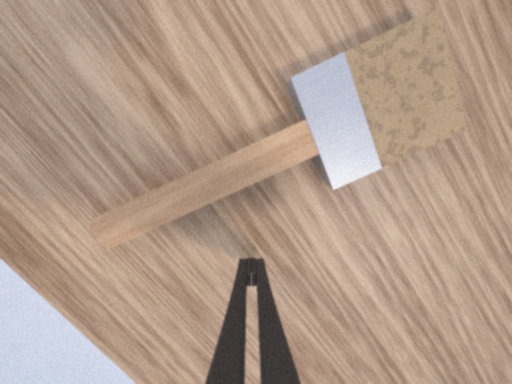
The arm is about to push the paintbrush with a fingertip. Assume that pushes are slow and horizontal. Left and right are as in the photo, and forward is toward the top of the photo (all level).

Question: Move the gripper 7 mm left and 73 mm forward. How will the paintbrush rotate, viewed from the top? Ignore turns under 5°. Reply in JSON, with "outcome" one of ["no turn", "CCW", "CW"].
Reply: {"outcome": "CW"}

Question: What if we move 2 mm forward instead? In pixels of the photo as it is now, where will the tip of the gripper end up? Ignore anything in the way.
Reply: [251, 260]
